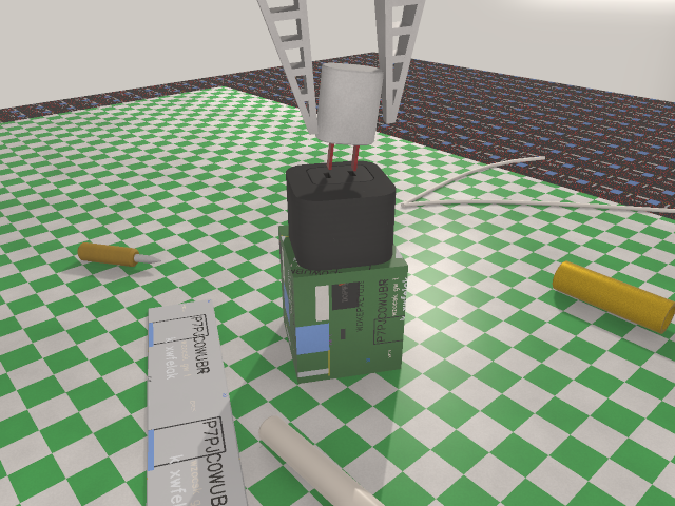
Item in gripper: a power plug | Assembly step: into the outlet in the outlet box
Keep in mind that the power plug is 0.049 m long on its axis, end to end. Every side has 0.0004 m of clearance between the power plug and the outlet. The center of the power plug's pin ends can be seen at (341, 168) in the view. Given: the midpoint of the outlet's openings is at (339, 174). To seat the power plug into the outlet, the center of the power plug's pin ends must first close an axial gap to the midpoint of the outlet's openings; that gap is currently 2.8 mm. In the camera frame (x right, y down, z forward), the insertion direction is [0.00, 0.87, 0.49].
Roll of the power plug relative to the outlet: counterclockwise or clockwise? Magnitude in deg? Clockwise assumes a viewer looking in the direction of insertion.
Clockwise, 2 degrees

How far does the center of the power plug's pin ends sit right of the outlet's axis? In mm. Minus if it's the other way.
+0.8

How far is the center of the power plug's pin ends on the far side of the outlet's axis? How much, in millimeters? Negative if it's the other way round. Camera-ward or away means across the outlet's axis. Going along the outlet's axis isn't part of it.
+0.4

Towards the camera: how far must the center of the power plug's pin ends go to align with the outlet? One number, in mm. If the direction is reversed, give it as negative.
+0.4

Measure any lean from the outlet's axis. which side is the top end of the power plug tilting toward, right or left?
right

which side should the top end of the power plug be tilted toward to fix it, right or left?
left

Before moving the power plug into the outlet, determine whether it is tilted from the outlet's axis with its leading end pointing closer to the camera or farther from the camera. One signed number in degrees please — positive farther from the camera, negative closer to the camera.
-2
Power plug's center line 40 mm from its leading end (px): (350, 87)
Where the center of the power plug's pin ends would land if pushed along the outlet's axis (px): (341, 174)
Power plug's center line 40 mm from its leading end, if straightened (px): (341, 87)
